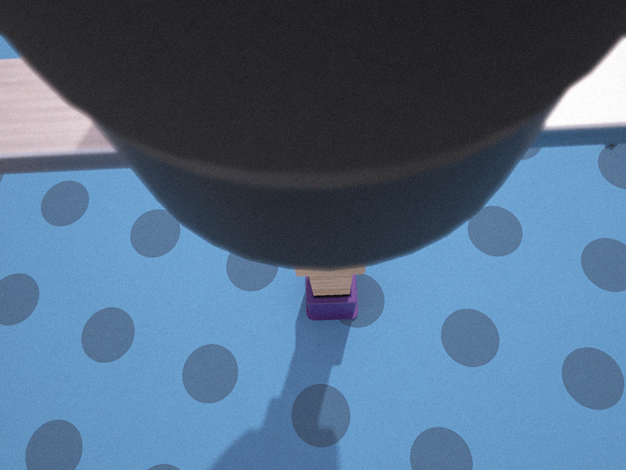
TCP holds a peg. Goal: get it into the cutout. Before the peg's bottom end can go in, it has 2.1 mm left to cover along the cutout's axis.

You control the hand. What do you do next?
It's lined up and straight, so slide it straight in.
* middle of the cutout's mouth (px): (330, 278)
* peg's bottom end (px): (330, 277)
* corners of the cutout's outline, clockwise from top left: (312, 261), (348, 260), (350, 296), (313, 297)
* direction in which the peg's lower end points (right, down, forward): [0.06, 0.32, 0.95]
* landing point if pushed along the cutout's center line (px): (330, 278)
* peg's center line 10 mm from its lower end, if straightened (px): (330, 271)
